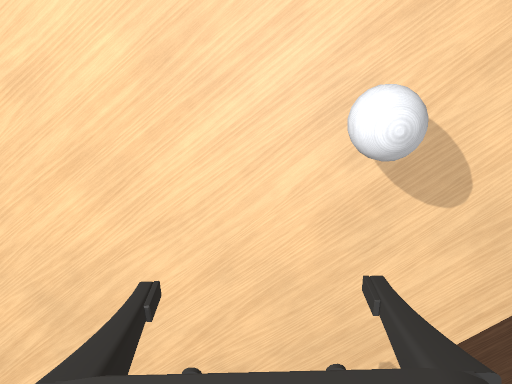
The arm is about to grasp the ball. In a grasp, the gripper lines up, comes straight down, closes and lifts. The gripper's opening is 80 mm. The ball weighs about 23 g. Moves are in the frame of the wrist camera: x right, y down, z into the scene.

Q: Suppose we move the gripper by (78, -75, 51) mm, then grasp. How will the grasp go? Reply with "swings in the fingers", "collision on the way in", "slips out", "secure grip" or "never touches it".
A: secure grip

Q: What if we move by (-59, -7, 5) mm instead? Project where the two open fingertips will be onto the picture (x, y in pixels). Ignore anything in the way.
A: (20, 268) and (214, 263)
